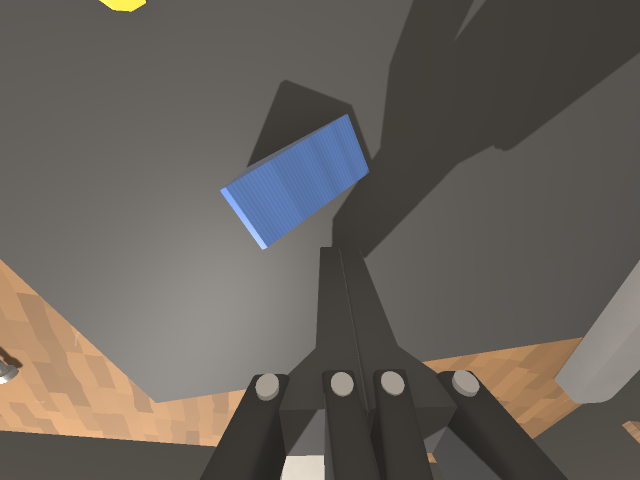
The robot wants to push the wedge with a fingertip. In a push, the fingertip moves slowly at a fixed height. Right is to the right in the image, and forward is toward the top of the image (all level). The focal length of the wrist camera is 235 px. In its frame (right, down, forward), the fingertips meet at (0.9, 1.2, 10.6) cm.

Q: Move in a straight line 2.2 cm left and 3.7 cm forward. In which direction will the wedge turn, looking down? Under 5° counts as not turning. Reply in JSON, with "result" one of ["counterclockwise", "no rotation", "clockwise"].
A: {"result": "clockwise"}

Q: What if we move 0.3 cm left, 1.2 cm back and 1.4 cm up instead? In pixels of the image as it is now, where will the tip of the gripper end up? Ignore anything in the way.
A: (333, 309)

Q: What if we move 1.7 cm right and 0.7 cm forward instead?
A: (378, 254)

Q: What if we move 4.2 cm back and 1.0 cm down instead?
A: (334, 316)
